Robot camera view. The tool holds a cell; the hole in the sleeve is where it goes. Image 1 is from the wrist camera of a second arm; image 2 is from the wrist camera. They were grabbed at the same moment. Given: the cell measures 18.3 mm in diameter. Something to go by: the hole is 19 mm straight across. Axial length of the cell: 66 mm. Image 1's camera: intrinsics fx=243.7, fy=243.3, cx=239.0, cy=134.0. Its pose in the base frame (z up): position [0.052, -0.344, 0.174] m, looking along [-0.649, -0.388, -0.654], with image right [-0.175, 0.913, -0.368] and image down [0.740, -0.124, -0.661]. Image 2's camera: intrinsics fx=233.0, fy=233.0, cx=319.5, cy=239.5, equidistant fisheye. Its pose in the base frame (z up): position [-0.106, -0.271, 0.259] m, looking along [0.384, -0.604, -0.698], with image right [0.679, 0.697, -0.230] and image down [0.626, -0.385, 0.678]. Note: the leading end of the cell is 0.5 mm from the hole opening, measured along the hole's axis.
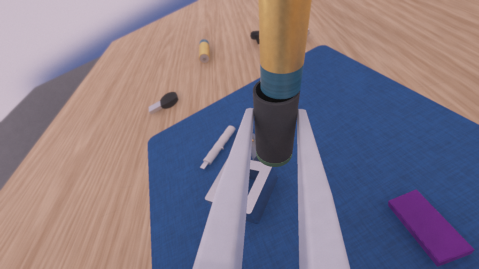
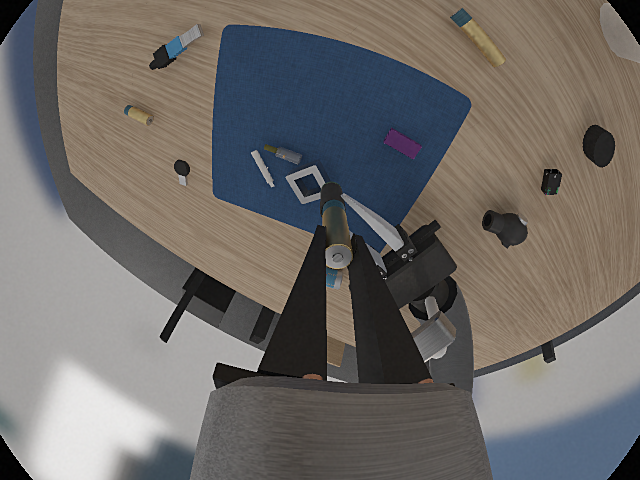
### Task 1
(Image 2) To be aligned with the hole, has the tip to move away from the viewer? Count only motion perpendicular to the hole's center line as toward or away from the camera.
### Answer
yes
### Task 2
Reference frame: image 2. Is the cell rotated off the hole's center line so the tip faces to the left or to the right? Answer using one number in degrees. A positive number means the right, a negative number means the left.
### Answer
0
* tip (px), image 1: [280, 87]
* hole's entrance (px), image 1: [276, 89]
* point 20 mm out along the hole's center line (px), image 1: [277, 49]
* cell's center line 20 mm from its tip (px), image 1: [282, 46]
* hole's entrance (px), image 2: [333, 211]
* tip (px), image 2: [333, 209]
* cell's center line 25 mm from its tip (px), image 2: [335, 224]
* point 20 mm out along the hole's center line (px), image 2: [333, 223]
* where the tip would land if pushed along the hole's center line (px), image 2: [333, 209]
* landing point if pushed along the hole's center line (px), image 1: [280, 87]
